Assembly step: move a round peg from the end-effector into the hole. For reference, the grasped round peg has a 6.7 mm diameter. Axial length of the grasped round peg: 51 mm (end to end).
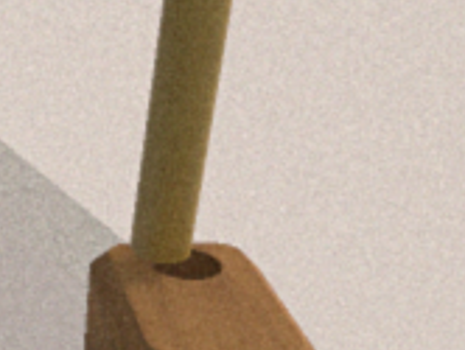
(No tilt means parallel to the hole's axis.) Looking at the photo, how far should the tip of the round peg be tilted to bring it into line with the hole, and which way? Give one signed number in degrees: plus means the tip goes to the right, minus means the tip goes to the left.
3°
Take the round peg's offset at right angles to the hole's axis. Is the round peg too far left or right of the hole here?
left
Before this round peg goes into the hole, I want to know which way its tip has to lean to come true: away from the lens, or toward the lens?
Toward the lens
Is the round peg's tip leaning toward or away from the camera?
It's leaning away from the camera.
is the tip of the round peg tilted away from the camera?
yes
